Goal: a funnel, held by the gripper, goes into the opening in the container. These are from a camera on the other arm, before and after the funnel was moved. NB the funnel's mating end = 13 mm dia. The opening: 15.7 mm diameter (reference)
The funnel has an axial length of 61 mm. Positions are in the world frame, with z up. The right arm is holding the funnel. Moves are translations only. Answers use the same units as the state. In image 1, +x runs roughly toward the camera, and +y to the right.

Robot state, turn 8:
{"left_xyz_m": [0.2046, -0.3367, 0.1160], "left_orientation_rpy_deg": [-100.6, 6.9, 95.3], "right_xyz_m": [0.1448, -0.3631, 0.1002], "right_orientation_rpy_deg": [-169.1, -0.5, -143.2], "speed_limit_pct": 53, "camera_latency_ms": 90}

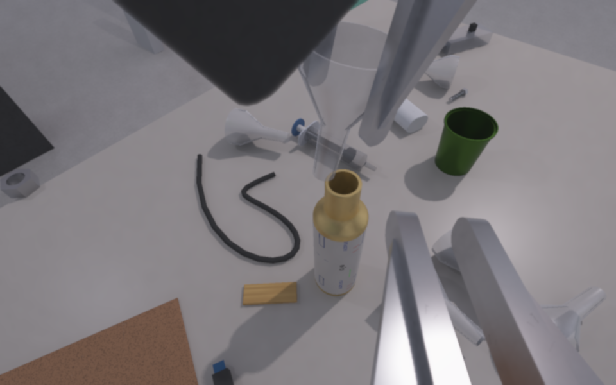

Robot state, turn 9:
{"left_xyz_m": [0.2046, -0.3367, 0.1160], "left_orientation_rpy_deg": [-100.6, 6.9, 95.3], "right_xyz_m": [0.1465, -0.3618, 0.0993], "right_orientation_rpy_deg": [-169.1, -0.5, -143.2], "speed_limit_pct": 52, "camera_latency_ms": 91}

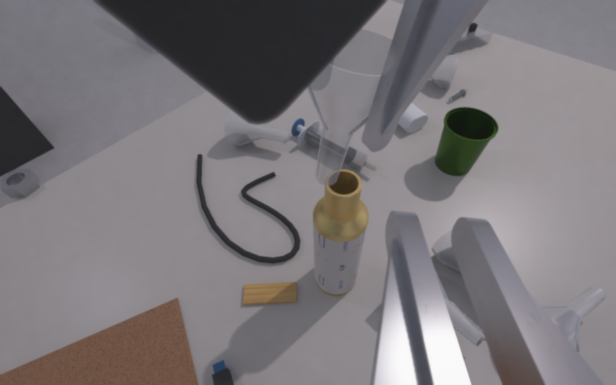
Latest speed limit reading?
52%
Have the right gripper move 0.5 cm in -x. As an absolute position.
[0.1415, -0.3618, 0.0993]
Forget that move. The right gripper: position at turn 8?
[0.1448, -0.3631, 0.1002]
